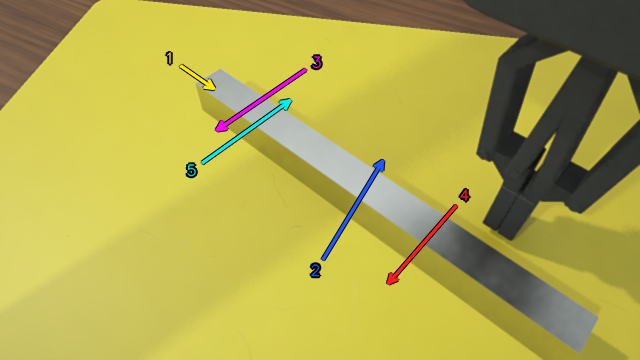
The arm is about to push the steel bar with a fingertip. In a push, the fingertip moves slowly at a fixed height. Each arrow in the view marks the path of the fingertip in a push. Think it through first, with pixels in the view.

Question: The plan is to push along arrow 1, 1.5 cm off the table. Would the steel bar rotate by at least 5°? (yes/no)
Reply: Center of mass: (356, 190)
Path: (181, 66) to (213, 88)
Looking along the push, its line passes 0.1 cm right of the center of mass.
That leaves almost no lever to turn it.
Answer: no
